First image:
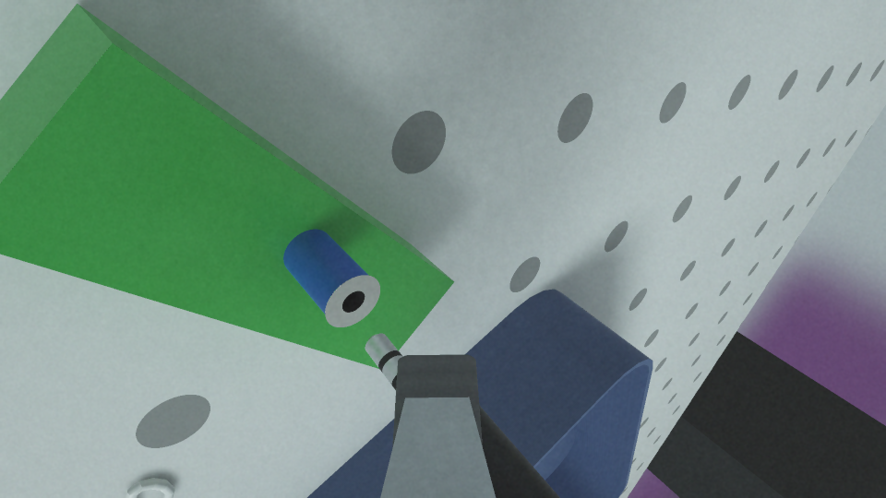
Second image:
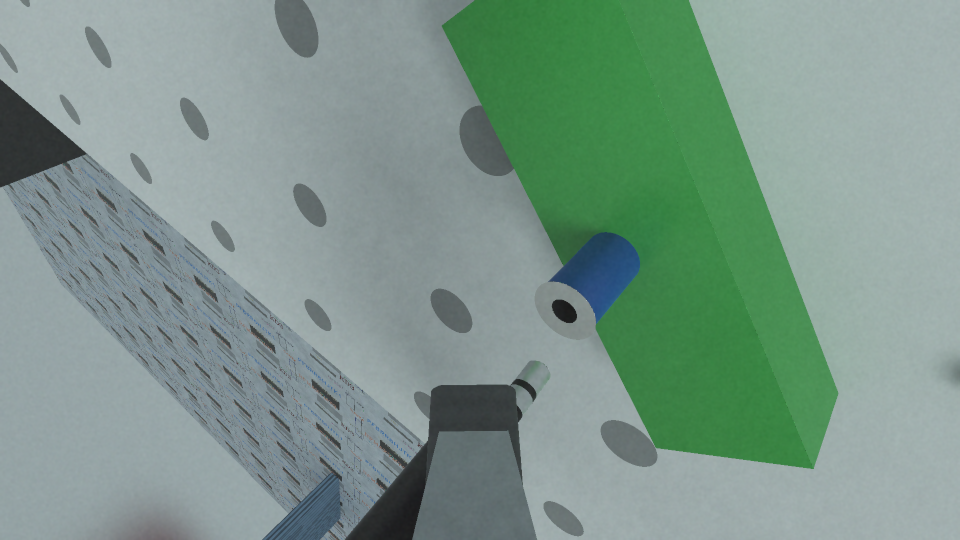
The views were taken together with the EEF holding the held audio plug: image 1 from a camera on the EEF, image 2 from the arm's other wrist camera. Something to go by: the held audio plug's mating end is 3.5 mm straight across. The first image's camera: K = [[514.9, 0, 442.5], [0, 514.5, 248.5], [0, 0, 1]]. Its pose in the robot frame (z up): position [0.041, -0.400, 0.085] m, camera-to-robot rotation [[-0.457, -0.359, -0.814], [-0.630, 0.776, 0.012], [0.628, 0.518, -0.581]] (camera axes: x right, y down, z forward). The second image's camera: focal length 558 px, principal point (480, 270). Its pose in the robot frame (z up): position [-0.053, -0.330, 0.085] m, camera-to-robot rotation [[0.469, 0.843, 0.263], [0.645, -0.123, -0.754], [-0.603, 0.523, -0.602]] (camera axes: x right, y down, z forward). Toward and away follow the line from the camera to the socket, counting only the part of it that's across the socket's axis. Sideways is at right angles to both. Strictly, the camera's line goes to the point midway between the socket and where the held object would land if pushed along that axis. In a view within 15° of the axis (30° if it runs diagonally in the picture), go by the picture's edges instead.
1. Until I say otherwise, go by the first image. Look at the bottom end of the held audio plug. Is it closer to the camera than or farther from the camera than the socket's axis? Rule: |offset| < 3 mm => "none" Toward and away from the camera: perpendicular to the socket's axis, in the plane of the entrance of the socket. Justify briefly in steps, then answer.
The first image: tip at (374, 340), socket at (353, 301)
The second image: tip at (540, 368), socket at (564, 311)
Let g be the gap along the axis, d the offset away from the first image's camera, and s the offset to the right in the first image
s ≈ -1.6 mm
In the first image it looks 6.1 mm out along the axis: 0.78 g + 0.62 d + 0.01 s = 6.1
In the second image it looks 7.7 mm out along the axis: 0.76 g - 0.46 d + 0.45 s = 7.7
Solving: g = 9.7 mm, d = -2.3 mm
=> none

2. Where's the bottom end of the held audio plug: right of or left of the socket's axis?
left

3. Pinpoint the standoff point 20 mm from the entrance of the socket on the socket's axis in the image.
(431, 387)

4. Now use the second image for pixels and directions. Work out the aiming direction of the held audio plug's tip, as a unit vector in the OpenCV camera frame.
[0.56, -0.55, 0.62]

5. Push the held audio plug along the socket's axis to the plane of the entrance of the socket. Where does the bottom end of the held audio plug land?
(577, 325)

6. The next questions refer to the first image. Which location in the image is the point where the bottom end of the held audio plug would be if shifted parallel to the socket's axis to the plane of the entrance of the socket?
(339, 301)

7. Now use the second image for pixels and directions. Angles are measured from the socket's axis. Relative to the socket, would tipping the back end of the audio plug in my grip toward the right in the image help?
No

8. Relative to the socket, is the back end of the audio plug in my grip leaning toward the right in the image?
Yes
